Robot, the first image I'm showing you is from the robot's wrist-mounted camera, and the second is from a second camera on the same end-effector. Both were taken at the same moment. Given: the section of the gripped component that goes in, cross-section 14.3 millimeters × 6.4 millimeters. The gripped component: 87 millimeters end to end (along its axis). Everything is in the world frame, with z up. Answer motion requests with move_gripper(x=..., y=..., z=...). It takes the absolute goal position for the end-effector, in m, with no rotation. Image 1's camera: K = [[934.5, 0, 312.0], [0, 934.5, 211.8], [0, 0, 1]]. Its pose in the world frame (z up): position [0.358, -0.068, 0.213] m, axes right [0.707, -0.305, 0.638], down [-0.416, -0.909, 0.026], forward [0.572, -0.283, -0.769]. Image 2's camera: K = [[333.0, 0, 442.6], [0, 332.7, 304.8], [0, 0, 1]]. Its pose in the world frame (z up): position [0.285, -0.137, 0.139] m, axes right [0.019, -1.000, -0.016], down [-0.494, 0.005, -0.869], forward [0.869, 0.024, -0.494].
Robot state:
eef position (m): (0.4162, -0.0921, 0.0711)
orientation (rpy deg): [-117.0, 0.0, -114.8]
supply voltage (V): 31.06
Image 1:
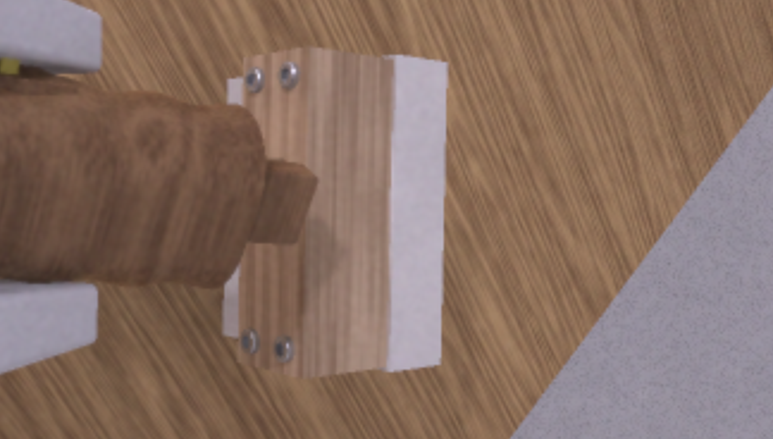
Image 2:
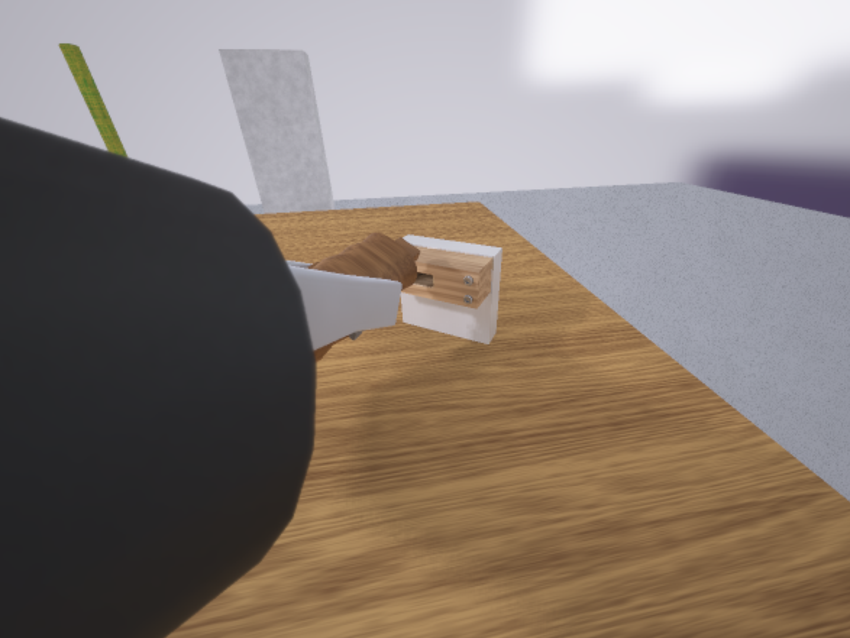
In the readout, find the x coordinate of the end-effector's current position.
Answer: 0.4162 m

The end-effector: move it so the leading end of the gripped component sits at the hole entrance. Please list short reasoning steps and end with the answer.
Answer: Now at (0.4162, -0.0921, 0.0711)
Move by (0.0112, -0.0044, -0.0239)
x: 0.4162 + 0.0112 = 0.4274
y: -0.0921 - 0.0044 = -0.0965
z: 0.0711 - 0.0239 = 0.0472
=> move_gripper(x=0.4274, y=-0.0965, z=0.0472)
